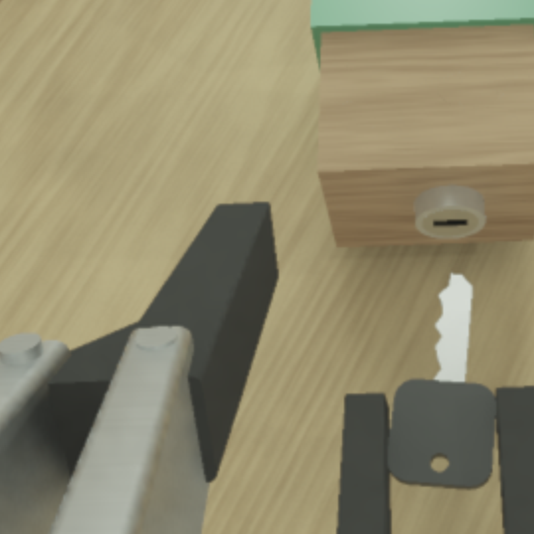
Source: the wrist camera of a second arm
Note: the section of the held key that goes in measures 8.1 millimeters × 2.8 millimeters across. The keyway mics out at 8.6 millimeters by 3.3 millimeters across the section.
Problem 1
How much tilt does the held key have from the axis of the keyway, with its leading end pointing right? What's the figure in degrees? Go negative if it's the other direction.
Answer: 7

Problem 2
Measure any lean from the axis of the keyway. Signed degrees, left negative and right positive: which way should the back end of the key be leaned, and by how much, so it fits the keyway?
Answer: +7°

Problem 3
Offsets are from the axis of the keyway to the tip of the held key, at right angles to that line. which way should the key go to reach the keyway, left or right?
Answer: left

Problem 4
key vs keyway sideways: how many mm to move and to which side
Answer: 1 mm, left

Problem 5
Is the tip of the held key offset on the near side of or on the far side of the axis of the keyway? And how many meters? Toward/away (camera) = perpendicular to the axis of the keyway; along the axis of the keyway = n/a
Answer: far side, 0.001 m

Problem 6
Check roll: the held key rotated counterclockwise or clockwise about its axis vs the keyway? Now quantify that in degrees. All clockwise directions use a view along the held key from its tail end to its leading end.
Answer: Unclear from this view: probably between 22 degrees clockwise and 6 degrees counterclockwise. I'd look again from closer, or from another side.
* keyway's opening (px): (450,222)
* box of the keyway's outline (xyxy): [432, 219, 467, 226]
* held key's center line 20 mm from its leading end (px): (449,355)
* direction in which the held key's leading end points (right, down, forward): [0.09, -0.89, 0.45]
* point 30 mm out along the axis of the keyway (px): (455,337)

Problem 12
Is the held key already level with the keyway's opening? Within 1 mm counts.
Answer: no
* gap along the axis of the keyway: 0.014 m
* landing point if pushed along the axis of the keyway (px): (453,223)
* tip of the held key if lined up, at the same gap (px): (452,276)
